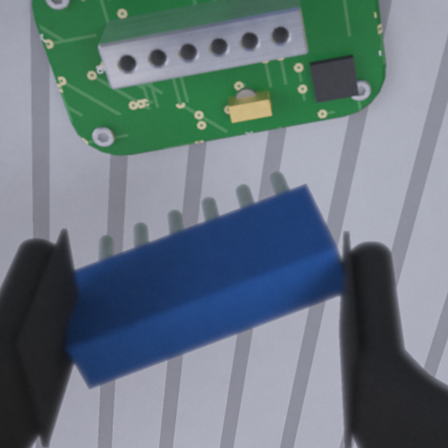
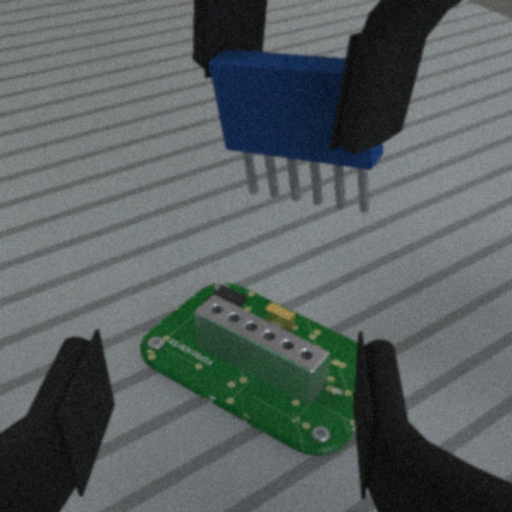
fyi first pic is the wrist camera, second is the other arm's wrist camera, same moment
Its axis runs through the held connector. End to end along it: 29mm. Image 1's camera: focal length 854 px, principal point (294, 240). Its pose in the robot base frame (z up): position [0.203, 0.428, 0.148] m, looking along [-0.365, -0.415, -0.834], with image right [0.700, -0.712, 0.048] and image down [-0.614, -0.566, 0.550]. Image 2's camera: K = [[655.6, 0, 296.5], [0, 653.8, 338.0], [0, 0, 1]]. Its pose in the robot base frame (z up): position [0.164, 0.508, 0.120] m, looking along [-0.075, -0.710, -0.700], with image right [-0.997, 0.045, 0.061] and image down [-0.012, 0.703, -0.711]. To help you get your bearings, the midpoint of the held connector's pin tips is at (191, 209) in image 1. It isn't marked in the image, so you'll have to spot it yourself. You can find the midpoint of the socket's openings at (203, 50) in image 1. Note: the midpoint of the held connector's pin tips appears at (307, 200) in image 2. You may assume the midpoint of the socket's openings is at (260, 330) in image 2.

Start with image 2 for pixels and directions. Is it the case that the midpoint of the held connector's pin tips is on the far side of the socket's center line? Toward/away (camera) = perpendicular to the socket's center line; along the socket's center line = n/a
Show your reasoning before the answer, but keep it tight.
Image 2: leading end at (307, 200), socket at (260, 330)
Image 1: leading end at (191, 209), socket at (203, 50)
Let g be the gap along the axis, d the offset away from image 2's camera, and s the offset to the right in image 2
s ≈ 8.6 mm
In image 2 it looks 27.4 mm out along the axis: 0.72 g + 0.69 d - 0.03 s = 27.4
In image 1 it looks 0.8 mm across the axis (right is positive): 0.78 d - 0.63 s = 0.8
Solving: g = 30.8 mm, d = 8.0 mm
Final answer: yes
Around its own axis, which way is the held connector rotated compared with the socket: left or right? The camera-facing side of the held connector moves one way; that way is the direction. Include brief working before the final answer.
Across its leading end, its midline runs from (251, 191) to (367, 210)
Matched to the socket, that would run from (255, 187) to (363, 215)
So it's rolled about 7° right
Final answer: right
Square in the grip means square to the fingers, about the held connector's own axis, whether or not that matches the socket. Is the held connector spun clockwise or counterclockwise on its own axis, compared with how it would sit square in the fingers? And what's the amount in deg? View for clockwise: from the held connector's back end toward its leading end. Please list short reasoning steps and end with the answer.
Across its leading end, its midline runs from (251, 191) to (367, 210)
Square in the fingers, that would run from (263, 181) to (356, 221)
So it's rolled about 18° counterclockwise
Final answer: 18° counterclockwise
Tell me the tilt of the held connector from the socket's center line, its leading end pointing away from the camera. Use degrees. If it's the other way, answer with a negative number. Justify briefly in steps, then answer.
Leading end at (307, 200)
20 mm back along its center line: (297, 108)
If it were straight, that would be at (315, 108)
The difference has a component of 0.7 px away from the camera
At about 2.4 px/mm, that's 0.7 / 2.4 = 0.3 mm
Its back end leans asin(0.3 / 20) = 1° that way, so its leading end points towards the camera
Final answer: -1
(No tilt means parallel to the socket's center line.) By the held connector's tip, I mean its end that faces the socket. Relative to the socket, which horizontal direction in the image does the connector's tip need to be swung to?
Left
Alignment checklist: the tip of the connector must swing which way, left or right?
left
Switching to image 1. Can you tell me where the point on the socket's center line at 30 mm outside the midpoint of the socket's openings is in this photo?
(194, 131)
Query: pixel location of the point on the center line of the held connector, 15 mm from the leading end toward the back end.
(200, 260)
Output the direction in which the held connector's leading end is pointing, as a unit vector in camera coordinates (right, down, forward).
[-0.18, -0.46, 0.87]
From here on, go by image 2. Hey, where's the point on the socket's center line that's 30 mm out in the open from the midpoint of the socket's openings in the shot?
(263, 222)
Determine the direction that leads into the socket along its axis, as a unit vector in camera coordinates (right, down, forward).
[-0.06, 0.71, 0.70]
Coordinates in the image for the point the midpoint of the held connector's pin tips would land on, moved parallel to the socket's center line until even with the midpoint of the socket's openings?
(298, 309)
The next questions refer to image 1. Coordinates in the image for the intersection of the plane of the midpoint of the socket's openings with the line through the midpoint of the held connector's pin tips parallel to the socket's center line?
(201, 115)
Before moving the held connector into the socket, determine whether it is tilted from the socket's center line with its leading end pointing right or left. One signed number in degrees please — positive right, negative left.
-7
